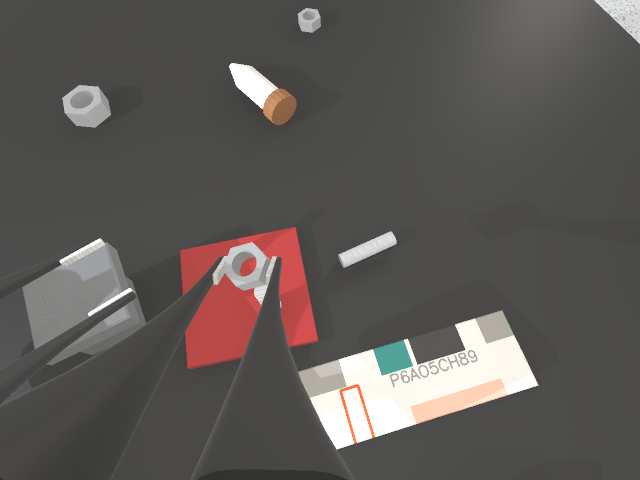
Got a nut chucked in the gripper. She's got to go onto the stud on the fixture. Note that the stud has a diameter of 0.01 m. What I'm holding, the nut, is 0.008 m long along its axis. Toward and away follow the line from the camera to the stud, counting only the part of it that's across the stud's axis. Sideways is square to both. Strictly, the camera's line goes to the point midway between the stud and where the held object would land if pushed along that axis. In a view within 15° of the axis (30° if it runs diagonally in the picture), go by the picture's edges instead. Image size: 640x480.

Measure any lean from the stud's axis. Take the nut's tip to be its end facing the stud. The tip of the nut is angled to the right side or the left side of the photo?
It is angled to the right side.
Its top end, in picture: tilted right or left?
left
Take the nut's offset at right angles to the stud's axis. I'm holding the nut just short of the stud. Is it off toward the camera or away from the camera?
It's off toward the camera.
